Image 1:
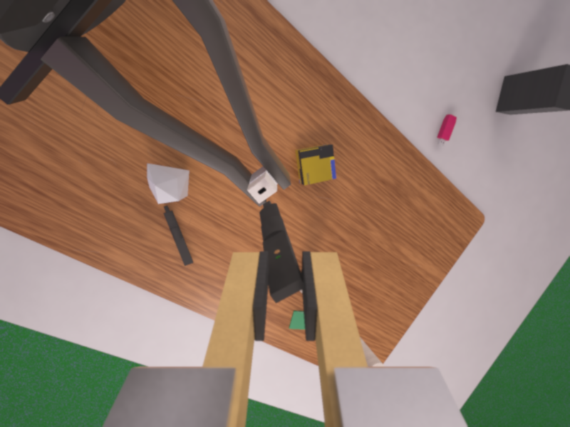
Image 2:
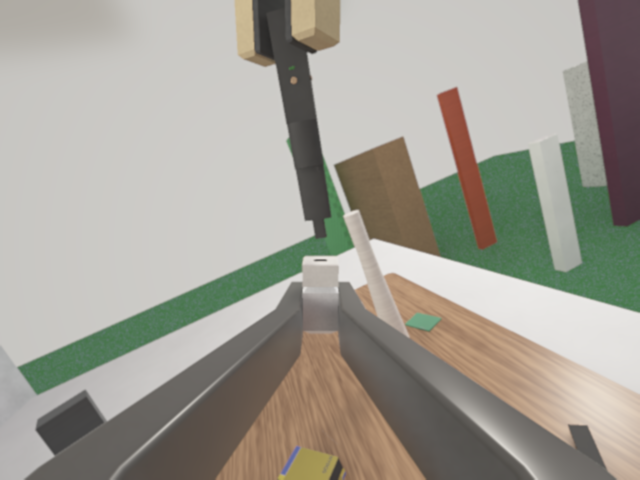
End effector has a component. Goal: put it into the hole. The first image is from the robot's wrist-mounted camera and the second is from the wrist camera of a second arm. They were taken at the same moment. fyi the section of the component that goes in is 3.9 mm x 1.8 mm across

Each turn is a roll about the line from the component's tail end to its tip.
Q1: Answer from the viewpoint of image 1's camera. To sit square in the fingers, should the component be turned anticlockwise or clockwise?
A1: clockwise

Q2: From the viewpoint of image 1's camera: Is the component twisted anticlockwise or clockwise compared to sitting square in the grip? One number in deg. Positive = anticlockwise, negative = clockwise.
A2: 28.6

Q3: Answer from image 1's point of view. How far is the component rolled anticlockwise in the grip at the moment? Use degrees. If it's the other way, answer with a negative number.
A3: 28.6

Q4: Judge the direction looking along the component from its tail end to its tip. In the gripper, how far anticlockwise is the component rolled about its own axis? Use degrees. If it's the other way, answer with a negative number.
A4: 28.6
